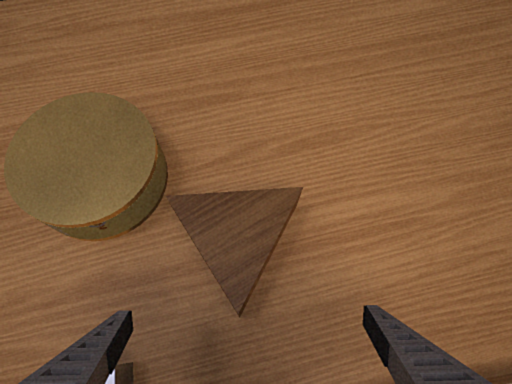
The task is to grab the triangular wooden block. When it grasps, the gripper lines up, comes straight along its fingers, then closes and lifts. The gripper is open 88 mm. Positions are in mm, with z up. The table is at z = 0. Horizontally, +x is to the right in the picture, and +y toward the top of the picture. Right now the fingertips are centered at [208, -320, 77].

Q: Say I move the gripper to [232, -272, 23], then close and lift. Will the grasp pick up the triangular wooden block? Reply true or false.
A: false

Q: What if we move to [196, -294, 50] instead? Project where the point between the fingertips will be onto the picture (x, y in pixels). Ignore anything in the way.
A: [224, 263]

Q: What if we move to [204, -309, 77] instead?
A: [239, 289]

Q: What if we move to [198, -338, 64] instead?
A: [224, 368]

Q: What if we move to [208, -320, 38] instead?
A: [248, 322]

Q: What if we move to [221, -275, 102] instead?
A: [286, 185]

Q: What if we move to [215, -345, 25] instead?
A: [264, 379]

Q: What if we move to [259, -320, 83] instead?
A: [386, 316]
